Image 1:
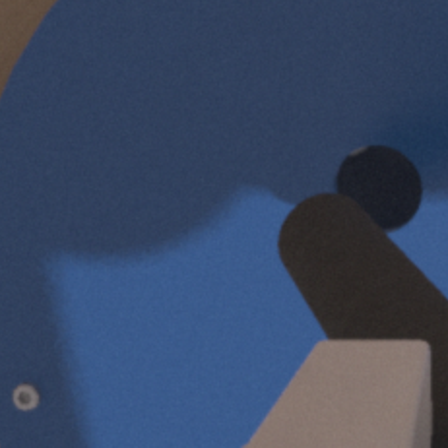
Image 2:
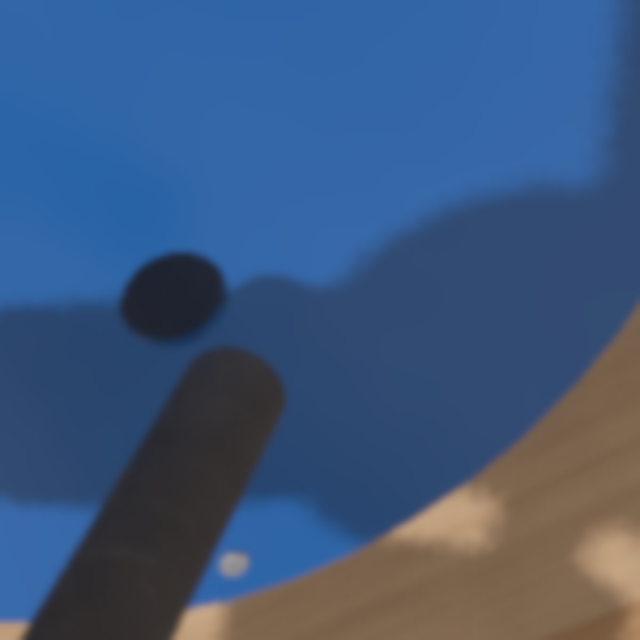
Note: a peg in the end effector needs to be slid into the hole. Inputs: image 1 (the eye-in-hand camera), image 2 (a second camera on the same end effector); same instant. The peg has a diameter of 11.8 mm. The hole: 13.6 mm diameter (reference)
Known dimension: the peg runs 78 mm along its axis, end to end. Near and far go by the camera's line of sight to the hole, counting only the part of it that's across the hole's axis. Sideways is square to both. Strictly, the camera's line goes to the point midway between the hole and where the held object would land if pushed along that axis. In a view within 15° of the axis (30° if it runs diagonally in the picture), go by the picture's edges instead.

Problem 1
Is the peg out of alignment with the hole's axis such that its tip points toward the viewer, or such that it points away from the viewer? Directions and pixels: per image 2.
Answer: Away
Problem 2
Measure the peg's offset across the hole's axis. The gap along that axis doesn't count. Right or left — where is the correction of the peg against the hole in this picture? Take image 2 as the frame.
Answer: Left
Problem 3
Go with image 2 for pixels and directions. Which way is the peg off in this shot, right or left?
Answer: It's off to the right.
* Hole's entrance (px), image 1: [377, 189]
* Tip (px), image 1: [324, 237]
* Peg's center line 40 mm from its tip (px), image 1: [431, 378]
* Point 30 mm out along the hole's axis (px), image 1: [320, 264]
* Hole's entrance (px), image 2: [174, 301]
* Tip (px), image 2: [233, 393]
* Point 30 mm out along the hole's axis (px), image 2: [234, 442]
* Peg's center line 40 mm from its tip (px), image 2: [108, 620]
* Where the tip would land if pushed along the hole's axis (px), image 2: [191, 299]
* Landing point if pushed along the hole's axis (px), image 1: [363, 189]
